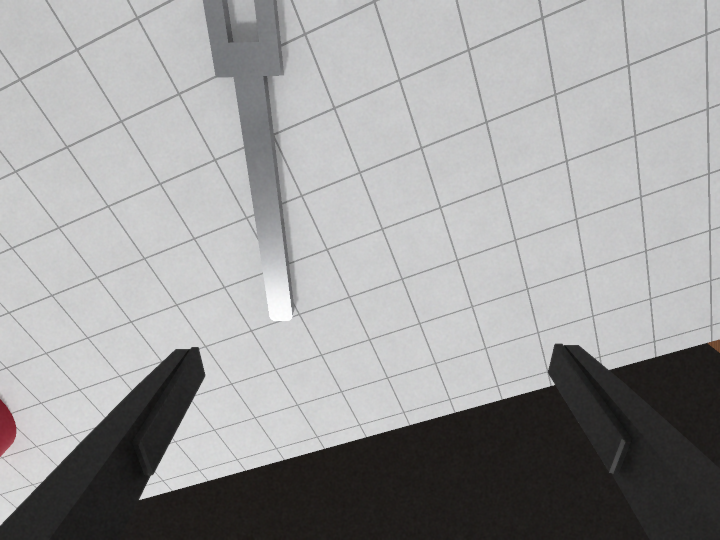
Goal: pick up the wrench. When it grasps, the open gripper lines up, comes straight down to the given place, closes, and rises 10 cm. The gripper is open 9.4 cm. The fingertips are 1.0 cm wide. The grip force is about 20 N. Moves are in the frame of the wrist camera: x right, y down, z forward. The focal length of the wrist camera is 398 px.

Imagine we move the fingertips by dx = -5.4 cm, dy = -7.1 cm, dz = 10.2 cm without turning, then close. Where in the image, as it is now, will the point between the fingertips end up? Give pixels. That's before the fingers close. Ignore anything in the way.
(265, 182)

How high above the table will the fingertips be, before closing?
0.5 cm

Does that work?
Yes.
